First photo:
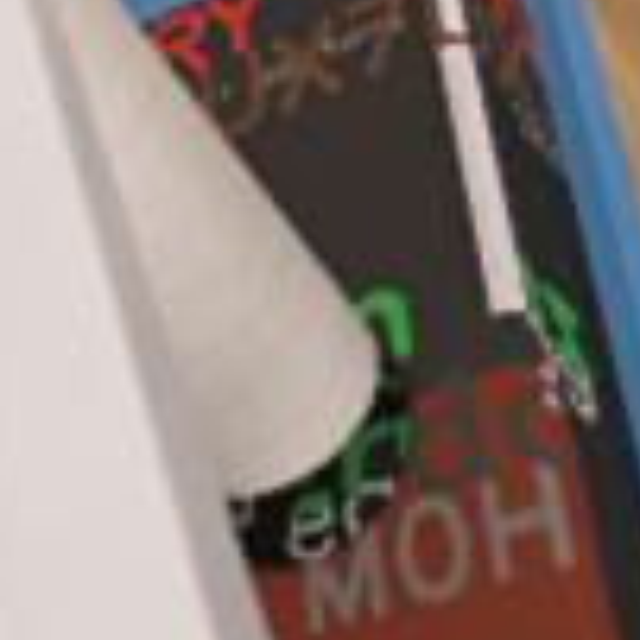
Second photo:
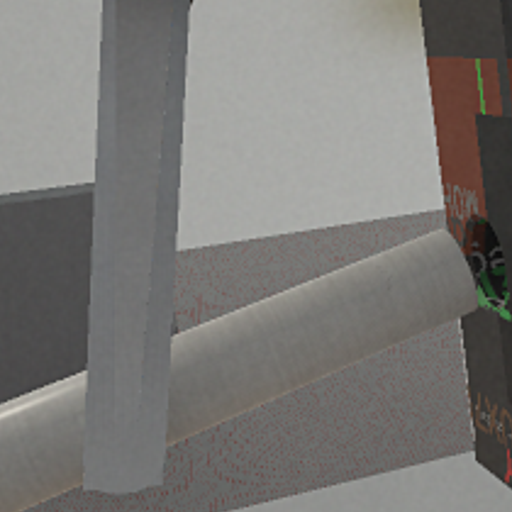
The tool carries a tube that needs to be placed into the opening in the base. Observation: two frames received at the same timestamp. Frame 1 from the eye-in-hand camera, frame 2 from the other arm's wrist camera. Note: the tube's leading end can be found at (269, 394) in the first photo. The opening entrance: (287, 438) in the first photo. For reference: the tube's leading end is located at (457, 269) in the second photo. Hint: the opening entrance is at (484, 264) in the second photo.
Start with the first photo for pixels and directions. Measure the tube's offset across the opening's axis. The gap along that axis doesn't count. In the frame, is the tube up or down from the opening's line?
It's up from the line in the frame.
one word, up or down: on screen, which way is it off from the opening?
up
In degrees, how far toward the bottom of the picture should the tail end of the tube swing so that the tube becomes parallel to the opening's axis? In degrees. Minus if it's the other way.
9
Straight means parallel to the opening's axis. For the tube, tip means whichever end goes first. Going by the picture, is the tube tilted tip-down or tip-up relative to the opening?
tip-down
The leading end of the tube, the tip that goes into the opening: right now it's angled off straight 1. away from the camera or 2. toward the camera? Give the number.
2
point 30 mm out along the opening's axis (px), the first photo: (25, 210)
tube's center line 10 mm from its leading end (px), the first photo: (190, 295)
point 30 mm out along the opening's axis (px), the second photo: (322, 300)
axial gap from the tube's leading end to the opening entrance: 5 mm
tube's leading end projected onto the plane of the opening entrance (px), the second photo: (481, 264)
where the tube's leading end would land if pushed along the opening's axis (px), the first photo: (307, 428)
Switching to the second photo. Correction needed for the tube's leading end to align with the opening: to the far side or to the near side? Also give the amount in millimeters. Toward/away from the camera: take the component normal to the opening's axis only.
near side, 2 mm
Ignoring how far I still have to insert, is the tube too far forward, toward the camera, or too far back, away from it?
It's too far back.
